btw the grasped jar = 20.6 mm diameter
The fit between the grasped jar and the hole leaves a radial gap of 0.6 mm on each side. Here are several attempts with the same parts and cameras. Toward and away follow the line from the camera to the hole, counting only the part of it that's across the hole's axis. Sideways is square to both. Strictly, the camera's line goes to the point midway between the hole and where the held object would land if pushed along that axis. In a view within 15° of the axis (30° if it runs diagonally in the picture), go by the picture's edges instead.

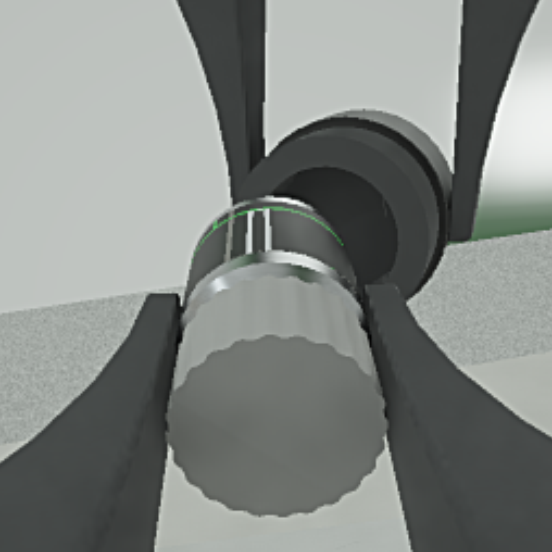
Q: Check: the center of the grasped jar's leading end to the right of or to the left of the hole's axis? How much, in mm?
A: Left, 3 mm

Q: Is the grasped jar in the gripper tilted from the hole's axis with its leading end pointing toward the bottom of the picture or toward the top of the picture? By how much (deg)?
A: Up, 6°
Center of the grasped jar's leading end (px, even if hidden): (270, 267)

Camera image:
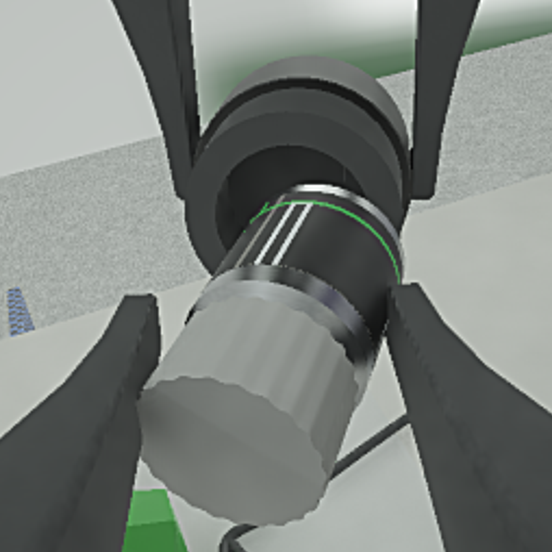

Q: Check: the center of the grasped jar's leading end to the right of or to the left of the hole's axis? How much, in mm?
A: Right, 6 mm

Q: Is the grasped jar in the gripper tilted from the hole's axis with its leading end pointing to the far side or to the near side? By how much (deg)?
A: Near side, 8°
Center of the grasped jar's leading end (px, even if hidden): (328, 249)

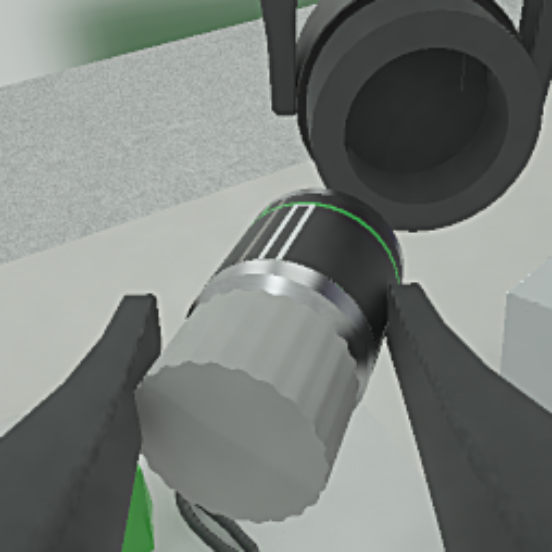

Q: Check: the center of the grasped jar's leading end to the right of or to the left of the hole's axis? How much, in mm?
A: Left, 17 mm

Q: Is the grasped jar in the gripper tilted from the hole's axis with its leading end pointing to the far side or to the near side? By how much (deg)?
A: Far side, 8°
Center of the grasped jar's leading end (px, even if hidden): (327, 255)
